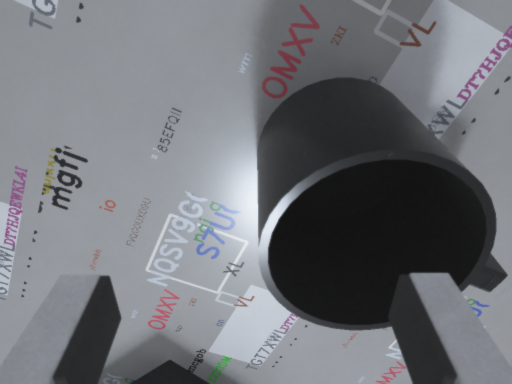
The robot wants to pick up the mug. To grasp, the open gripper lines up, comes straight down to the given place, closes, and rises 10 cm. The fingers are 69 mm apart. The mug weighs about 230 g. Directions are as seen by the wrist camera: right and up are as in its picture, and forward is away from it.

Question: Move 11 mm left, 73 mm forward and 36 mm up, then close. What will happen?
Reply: It's held firmly, and lifts cleanly.

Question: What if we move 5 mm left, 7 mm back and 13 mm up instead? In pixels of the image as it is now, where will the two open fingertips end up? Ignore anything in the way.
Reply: (83, 247) and (383, 246)

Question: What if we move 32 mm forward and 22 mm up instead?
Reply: (150, 203) and (358, 202)

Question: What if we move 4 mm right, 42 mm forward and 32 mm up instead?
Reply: (170, 174) and (361, 174)

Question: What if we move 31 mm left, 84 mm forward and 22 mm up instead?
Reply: (114, 200) and (261, 200)
